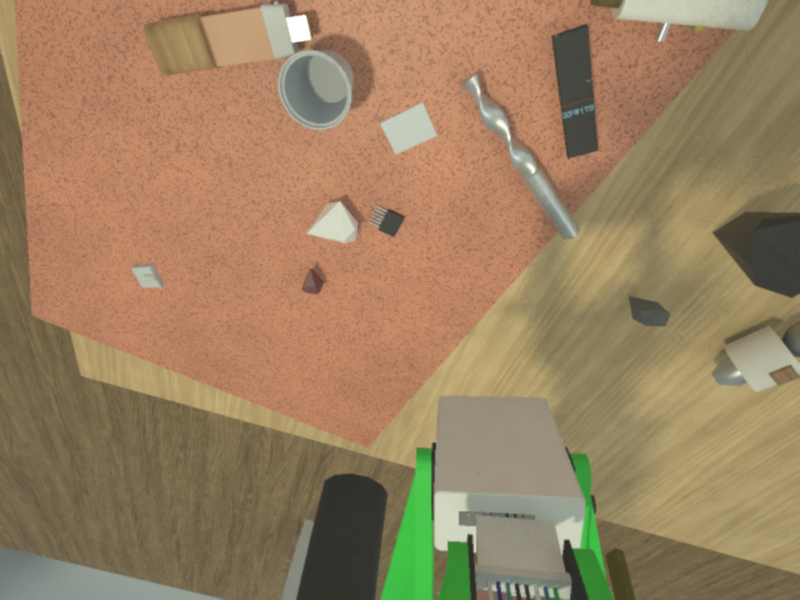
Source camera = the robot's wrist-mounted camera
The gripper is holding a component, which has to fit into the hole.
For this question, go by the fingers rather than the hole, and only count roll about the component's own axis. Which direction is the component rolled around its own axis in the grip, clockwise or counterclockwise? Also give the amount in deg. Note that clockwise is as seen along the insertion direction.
0 deg

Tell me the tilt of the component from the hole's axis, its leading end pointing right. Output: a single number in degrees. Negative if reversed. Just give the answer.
3

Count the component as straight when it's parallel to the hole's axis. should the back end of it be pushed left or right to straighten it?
right

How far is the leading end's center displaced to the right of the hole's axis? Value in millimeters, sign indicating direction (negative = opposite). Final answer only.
4.3

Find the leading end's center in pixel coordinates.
[514, 524]

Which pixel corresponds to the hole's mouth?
[496, 520]

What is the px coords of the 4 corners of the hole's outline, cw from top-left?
[458, 510], [535, 514], [534, 529], [458, 525]

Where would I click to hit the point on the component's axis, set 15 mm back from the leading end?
[520, 577]

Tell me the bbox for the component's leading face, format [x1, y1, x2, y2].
[476, 514, 554, 535]

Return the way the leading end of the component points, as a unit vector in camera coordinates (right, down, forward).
[0.15, -0.31, 0.94]

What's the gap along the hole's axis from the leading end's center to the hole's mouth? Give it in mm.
1.7 mm

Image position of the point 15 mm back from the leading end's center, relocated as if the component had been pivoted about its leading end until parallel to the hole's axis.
[523, 578]

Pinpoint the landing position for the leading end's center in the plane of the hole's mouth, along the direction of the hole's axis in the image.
[513, 519]
